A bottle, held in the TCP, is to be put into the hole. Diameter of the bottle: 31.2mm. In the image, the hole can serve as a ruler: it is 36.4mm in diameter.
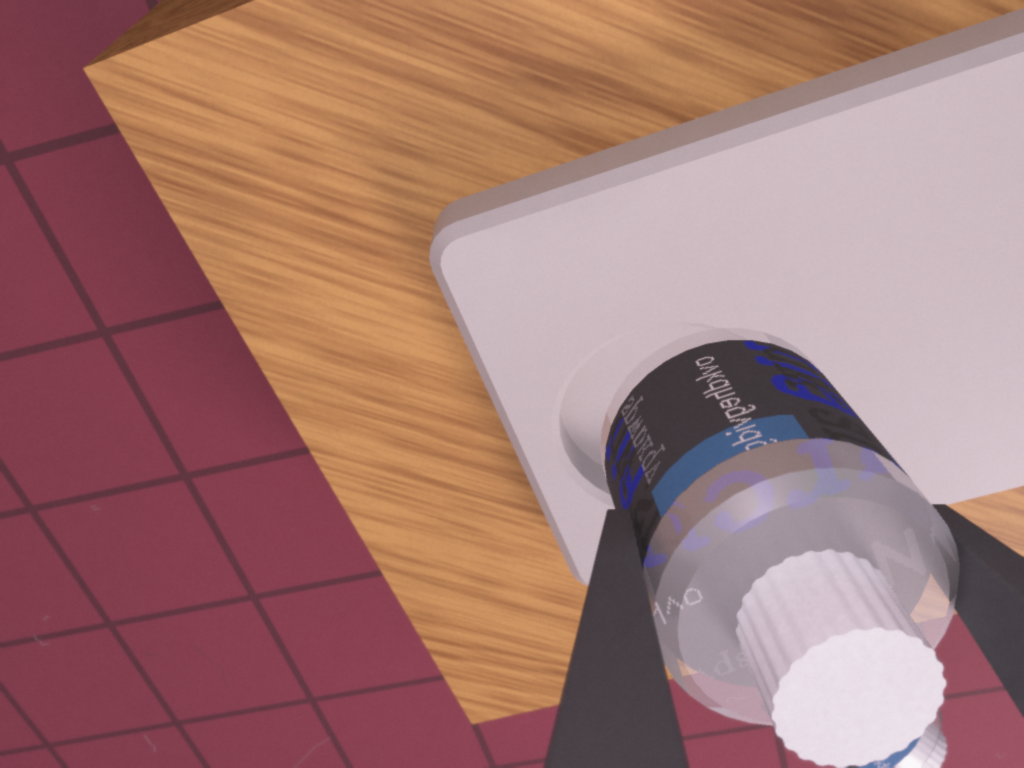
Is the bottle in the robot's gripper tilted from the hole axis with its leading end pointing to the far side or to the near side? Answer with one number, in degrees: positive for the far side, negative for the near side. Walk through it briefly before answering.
Leading end at (714, 431)
50 mm back along its center line: (850, 683)
If it were straight, that would be at (788, 748)
The difference has a component of 47.3 px to the near side
At about 7.06 px/mm, that's 47.3 / 7.06 = 6.7 mm
Its rear end leans asin(6.7 / 50) = 8° that way, so its leading end points to the far side
Answer: +8
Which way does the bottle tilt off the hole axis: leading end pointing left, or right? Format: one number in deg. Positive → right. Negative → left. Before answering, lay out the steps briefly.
Leading end at (714, 431)
50 mm back along its center line: (850, 683)
If it were straight, that would be at (788, 748)
The difference has a component of 71.6 px right
At about 11.15 px/mm, that's 71.6 / 11.15 = 6.4 mm
Its rear end leans asin(6.4 / 50) = 7° that way, so its leading end points left
Answer: -7
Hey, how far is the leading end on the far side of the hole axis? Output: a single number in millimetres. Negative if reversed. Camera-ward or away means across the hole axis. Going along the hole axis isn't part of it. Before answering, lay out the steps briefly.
Leading end at (714, 431), hole at (670, 425)
Gap along the axis ≈ 25.9 mm
Pushed straight in, it lands at (691, 331)
Its miss has a component of 88.2 px to the near side
Scale that way ≈ 5.24 px/mm
Offset = 88.2 / 5.24 = 16.8 mm
Answer: -16.8
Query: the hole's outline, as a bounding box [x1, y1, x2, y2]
[559, 329, 783, 510]
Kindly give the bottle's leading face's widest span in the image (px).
206 px
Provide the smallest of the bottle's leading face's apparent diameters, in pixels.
176 px
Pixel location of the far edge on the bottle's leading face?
(732, 515)
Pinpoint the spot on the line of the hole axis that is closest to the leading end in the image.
(689, 532)
